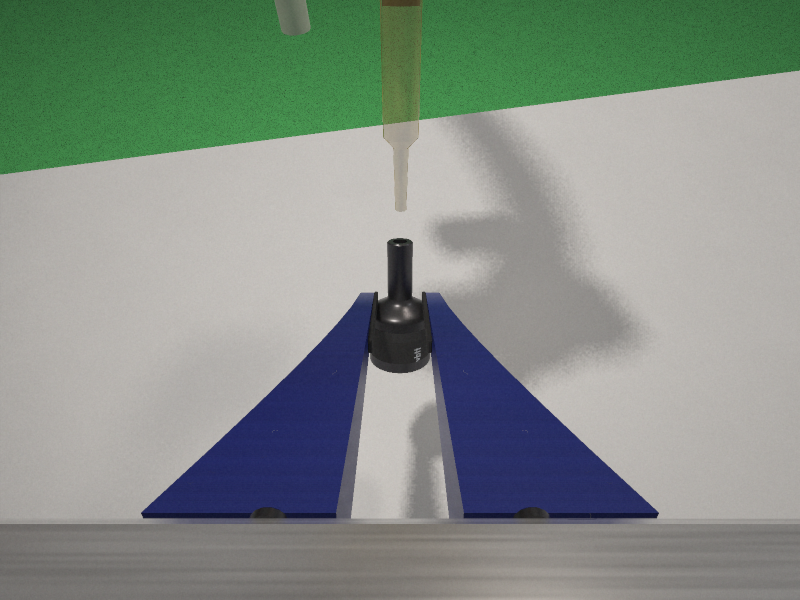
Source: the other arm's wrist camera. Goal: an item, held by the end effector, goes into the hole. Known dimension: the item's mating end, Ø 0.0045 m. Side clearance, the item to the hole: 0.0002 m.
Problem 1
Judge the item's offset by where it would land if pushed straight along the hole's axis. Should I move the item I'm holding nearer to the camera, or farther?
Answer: I should move it farther.
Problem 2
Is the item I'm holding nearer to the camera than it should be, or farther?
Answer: It's nearer than it should be.
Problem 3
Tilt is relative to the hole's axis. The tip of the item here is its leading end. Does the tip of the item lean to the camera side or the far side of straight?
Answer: It leans to the far side, by 13°.
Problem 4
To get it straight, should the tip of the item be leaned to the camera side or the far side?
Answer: Lean it 13° to the camera side.
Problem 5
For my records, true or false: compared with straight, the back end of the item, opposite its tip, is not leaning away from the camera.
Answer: True
